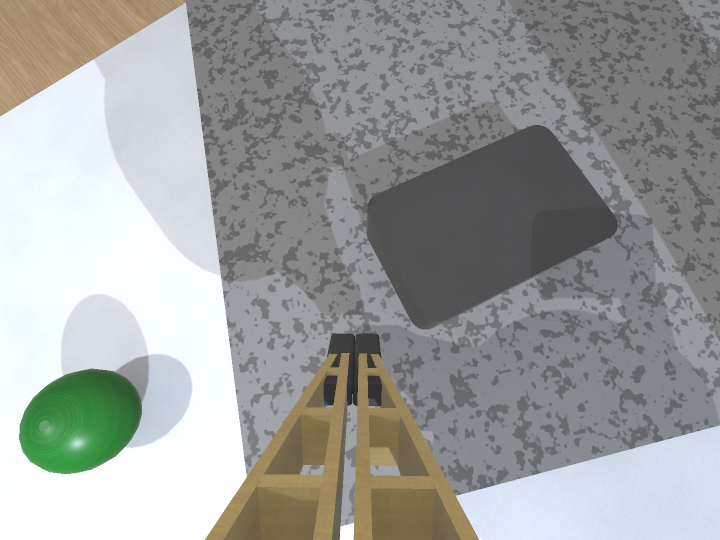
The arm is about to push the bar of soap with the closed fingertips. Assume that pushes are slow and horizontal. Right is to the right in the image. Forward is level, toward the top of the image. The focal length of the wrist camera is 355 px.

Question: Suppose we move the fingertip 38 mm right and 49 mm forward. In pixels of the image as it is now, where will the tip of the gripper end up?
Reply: [446, 224]

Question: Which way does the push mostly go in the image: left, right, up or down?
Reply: up

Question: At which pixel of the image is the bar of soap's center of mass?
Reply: [480, 227]

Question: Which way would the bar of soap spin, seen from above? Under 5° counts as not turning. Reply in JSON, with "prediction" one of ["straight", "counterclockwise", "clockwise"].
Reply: {"prediction": "clockwise"}

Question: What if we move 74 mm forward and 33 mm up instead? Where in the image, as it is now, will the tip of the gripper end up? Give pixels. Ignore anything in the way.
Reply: [354, 121]

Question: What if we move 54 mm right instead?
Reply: [494, 342]

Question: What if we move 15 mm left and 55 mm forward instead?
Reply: [321, 211]
